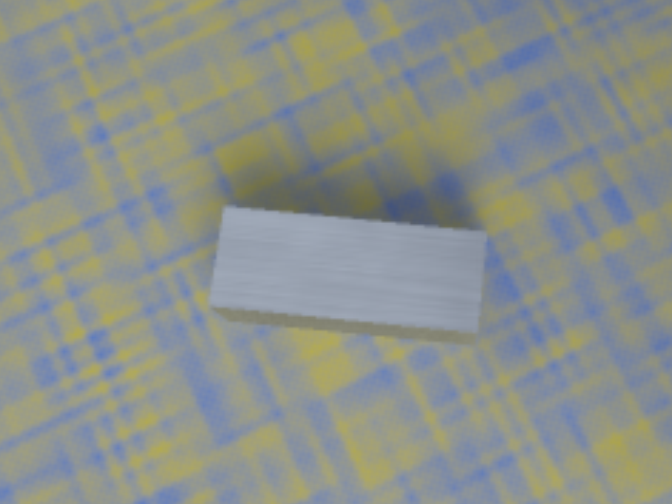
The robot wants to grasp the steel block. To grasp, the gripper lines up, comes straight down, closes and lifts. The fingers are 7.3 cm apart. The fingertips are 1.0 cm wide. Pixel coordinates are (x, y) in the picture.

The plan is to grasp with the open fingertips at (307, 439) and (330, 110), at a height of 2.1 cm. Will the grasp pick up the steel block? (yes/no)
no
